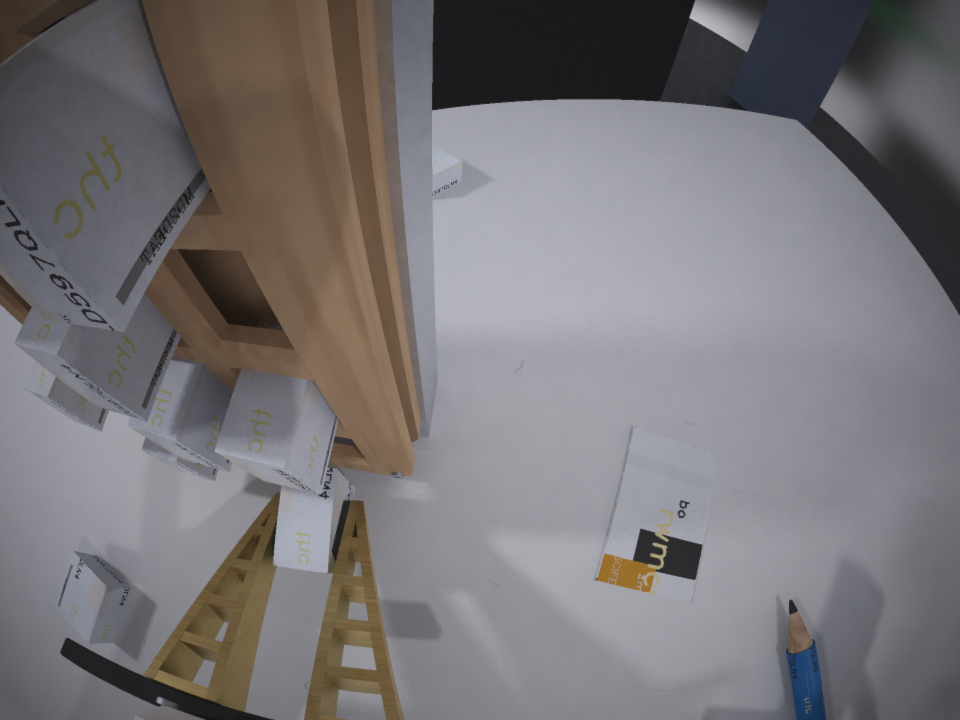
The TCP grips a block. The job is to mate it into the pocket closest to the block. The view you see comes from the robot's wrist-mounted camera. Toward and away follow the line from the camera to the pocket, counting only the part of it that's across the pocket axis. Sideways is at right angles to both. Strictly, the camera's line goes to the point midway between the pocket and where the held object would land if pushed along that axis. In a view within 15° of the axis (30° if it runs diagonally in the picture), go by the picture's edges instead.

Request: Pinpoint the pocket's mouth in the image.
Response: (330, 448)
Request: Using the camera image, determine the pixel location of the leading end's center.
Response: (322, 476)
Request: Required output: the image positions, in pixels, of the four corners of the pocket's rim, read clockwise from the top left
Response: (292, 430), (346, 440), (364, 464), (317, 455)
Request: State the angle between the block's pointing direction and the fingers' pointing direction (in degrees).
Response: 29
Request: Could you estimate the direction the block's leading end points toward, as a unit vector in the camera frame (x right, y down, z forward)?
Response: [0.00, -0.87, 0.49]
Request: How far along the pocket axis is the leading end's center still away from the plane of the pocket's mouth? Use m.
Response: 0.0081 m
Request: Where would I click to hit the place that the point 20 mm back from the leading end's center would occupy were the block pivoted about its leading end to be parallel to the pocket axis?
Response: (310, 537)
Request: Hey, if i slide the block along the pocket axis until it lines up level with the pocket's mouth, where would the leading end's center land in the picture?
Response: (327, 452)
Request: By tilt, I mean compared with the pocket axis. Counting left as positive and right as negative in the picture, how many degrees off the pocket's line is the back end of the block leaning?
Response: -5°
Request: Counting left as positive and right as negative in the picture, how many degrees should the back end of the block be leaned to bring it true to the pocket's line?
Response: 5°
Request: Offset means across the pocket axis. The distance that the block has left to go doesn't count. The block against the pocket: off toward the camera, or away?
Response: away
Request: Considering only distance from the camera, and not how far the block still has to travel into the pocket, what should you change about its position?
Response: Move it closer to the camera
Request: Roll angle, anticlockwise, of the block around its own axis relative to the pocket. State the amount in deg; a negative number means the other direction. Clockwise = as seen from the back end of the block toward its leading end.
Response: 0
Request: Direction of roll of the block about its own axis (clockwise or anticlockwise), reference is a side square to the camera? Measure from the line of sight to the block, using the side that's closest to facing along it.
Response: Anticlockwise
